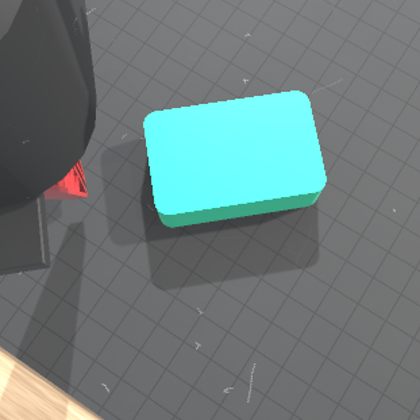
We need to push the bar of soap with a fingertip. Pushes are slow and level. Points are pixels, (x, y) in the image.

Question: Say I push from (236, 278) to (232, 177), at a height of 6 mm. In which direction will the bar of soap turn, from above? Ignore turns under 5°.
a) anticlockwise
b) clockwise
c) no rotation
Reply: c
